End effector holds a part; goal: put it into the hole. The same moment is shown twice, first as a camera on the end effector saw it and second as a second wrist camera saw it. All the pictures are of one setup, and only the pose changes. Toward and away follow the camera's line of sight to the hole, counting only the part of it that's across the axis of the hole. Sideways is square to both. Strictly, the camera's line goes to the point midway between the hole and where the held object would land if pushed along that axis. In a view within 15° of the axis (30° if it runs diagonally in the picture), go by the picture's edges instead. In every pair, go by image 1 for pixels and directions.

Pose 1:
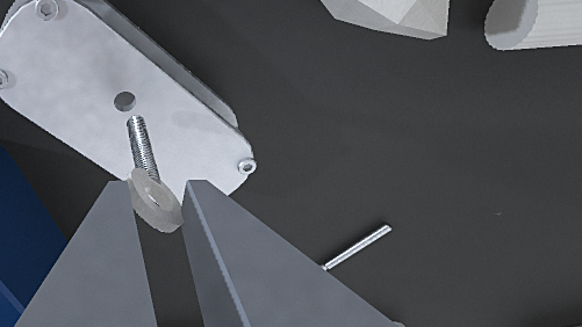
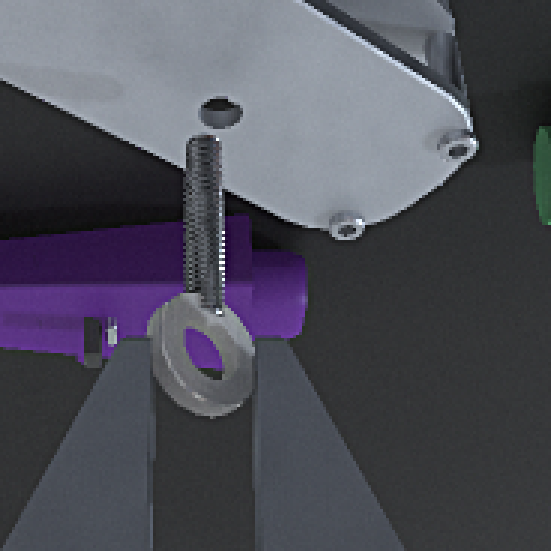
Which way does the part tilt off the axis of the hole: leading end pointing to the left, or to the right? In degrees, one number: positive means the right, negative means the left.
-2
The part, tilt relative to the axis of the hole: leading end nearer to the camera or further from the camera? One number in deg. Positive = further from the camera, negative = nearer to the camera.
0
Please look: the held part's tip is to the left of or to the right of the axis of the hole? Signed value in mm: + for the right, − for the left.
2.0
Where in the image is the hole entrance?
(125, 101)
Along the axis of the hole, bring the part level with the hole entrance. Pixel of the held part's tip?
(133, 109)

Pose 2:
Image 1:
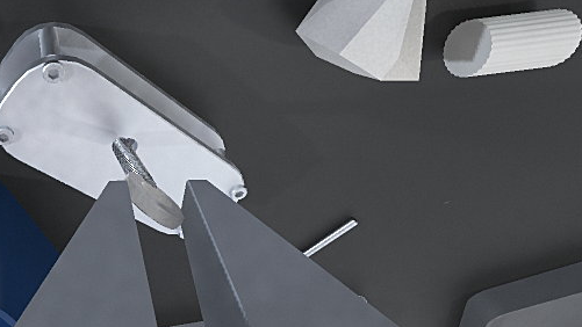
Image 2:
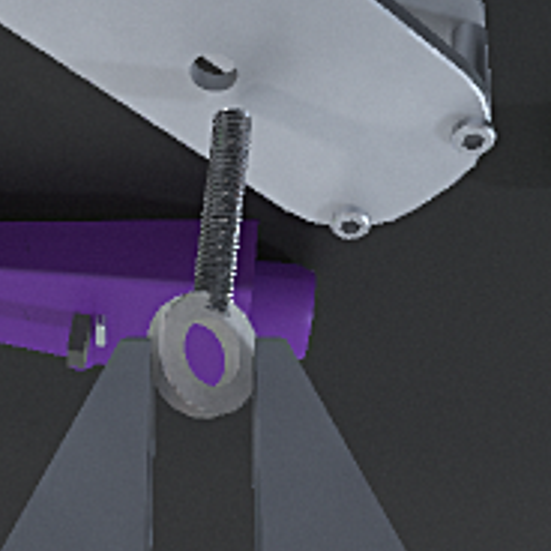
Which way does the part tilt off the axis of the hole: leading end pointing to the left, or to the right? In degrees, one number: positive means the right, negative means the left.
-6
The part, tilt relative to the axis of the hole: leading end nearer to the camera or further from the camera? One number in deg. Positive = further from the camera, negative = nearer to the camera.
16
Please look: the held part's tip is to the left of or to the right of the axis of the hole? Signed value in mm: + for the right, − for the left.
-1.7
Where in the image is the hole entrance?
(127, 146)
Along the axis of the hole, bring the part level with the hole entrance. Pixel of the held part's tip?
(117, 137)

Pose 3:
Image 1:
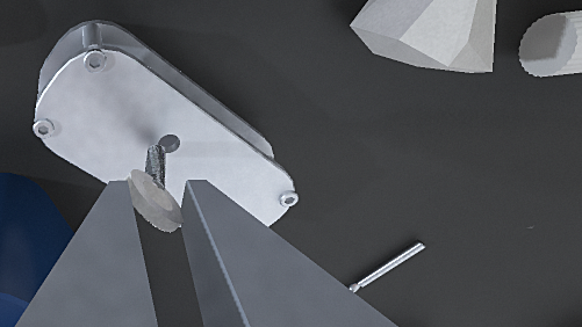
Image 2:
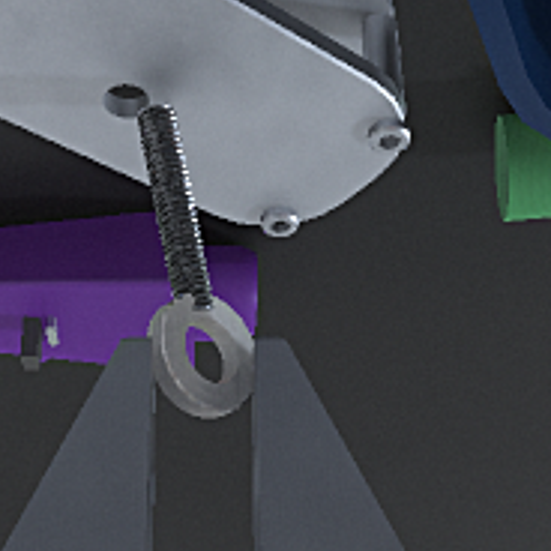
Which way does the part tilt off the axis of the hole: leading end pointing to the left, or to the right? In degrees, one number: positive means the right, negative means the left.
5
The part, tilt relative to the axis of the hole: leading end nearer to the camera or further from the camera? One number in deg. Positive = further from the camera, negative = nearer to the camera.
18
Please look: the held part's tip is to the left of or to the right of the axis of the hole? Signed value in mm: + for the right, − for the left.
-3.9
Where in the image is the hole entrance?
(169, 143)
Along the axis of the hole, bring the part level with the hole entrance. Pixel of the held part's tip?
(155, 147)

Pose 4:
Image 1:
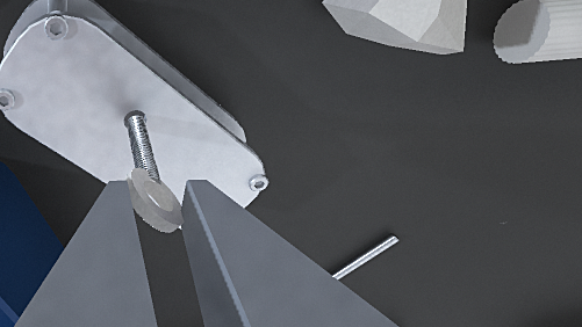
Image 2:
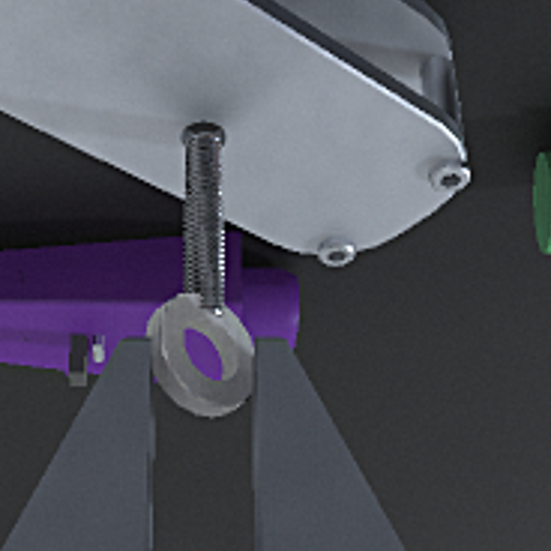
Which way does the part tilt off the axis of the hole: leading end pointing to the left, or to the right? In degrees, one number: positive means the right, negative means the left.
0
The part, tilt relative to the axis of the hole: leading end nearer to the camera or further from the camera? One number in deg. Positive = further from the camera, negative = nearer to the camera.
0
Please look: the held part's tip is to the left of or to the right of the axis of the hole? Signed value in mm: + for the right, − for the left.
0.0
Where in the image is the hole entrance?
(135, 120)
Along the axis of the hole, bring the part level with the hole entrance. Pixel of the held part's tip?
(135, 120)

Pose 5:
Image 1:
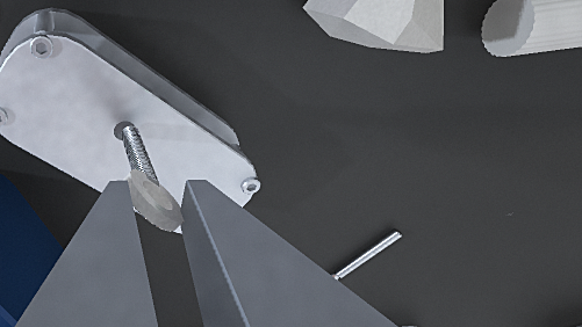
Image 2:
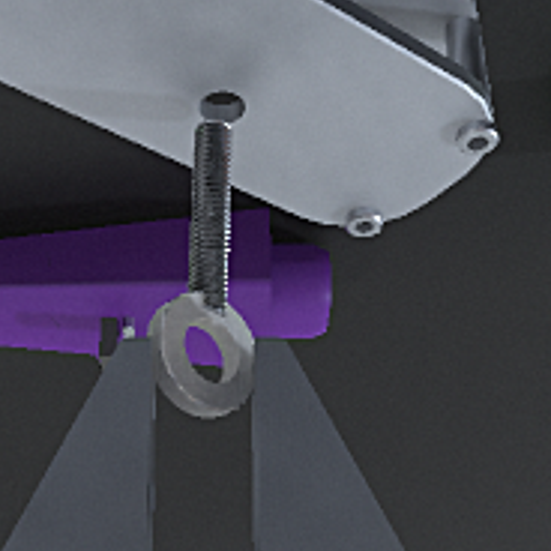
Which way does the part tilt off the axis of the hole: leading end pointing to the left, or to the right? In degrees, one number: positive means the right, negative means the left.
-3
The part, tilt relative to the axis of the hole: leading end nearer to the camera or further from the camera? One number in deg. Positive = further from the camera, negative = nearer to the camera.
5
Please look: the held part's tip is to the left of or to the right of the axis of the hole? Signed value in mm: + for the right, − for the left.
1.3
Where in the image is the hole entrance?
(124, 131)
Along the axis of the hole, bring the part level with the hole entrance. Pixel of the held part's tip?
(128, 128)
